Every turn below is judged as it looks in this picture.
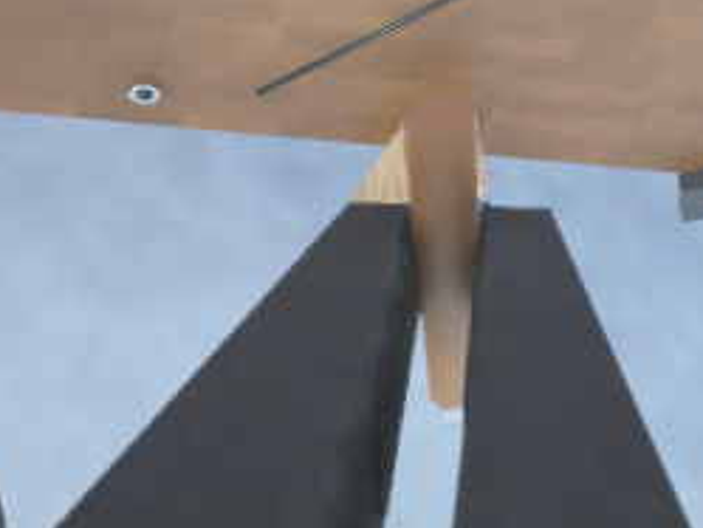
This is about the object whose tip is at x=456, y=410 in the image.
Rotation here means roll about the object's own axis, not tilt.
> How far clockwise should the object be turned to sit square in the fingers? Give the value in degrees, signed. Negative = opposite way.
+10
